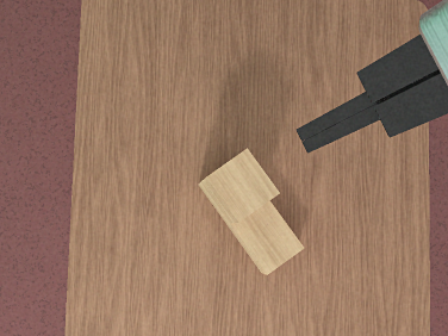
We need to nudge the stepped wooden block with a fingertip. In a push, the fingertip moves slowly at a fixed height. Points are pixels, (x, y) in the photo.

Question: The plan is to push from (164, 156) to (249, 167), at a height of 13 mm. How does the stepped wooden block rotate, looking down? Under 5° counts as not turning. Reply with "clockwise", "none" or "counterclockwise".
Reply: clockwise
